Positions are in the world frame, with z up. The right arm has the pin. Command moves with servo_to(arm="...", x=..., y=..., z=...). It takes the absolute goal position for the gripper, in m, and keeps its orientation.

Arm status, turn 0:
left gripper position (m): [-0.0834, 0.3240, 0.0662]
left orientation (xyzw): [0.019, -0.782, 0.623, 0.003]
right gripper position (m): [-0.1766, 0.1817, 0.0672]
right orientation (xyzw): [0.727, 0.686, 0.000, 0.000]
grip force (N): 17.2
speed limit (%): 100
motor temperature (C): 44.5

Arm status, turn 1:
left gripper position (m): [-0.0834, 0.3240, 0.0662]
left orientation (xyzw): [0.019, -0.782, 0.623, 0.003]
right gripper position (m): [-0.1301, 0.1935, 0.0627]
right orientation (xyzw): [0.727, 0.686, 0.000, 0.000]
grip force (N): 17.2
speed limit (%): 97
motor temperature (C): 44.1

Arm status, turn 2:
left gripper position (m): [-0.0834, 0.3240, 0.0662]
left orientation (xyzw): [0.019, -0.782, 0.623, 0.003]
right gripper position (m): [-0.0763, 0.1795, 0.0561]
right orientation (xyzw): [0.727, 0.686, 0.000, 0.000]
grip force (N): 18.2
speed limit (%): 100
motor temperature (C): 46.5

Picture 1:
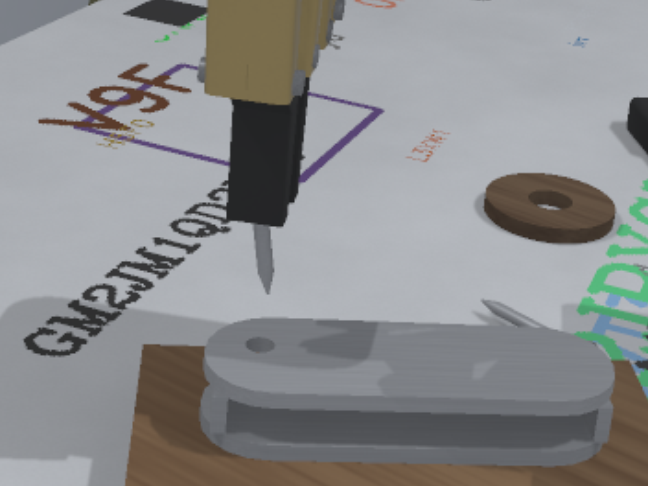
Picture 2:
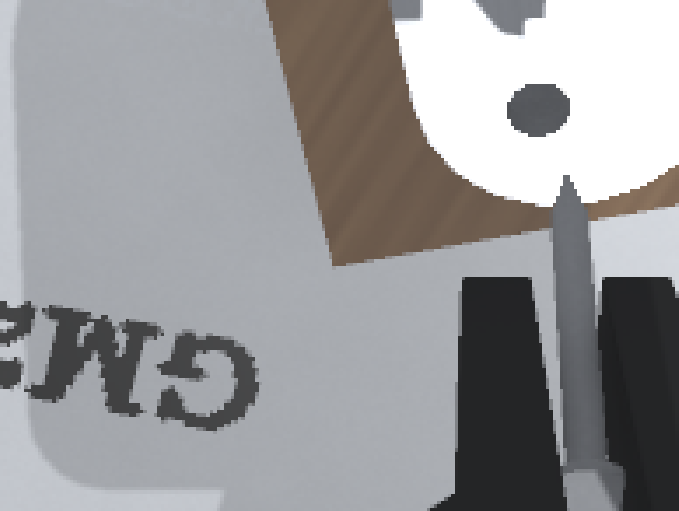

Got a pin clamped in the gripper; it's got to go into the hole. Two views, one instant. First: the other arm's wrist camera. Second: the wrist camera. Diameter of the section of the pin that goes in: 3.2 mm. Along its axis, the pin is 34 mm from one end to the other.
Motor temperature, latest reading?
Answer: 46.5 C

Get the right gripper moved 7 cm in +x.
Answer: servo_to(arm="right", x=-0.0063, y=0.1795, z=0.0561)
